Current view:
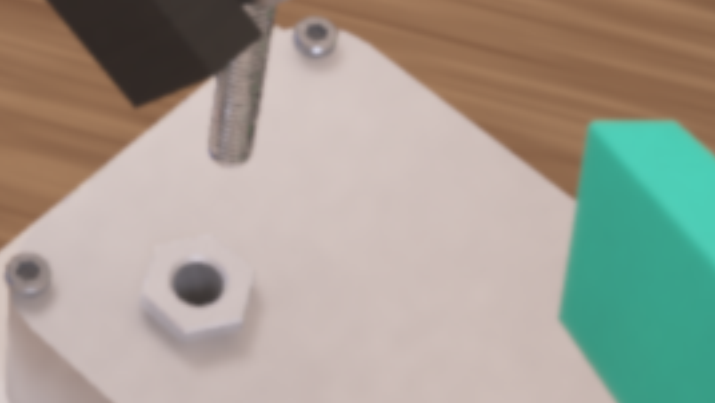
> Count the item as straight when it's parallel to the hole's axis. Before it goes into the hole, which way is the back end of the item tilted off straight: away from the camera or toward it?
The back end is tilted 2° toward the camera.
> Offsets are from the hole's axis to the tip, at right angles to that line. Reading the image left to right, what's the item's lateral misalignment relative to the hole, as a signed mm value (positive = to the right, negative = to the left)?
+0.6 mm
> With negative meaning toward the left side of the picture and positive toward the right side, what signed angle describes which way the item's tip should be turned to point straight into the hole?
-2°
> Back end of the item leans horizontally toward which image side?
Left
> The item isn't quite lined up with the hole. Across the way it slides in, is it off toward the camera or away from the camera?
away
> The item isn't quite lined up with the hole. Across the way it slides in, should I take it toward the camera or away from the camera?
toward
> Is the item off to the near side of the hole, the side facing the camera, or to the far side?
far
